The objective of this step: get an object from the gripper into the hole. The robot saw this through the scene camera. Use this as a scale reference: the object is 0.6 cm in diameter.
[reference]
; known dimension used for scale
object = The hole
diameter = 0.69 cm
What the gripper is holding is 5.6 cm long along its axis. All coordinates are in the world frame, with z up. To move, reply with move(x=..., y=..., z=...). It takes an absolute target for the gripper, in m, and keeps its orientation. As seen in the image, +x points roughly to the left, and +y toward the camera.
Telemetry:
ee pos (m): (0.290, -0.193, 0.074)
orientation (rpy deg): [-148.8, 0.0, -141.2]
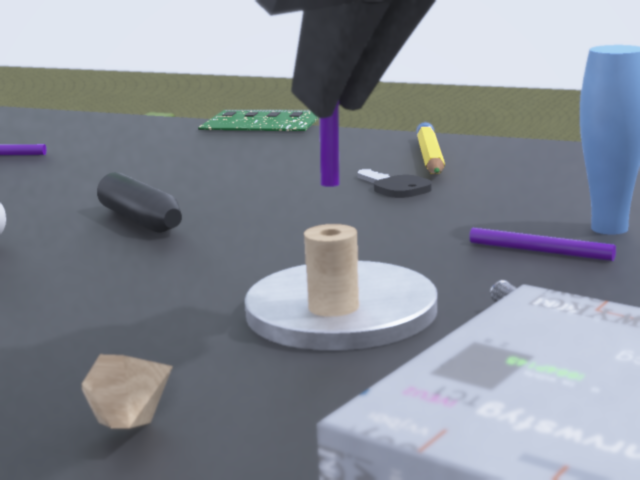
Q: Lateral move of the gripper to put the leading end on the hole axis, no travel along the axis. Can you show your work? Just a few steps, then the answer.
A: Now at (0.290, -0.193, 0.074)
Move by (0.001, 0.003, 0.000)
x: 0.290 + 0.001 = 0.291
y: -0.193 + 0.003 = -0.190
z: 0.074 + 0.000 = 0.074
Final answer: move(x=0.291, y=-0.190, z=0.074)
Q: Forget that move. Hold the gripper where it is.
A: move(x=0.290, y=-0.193, z=0.074)
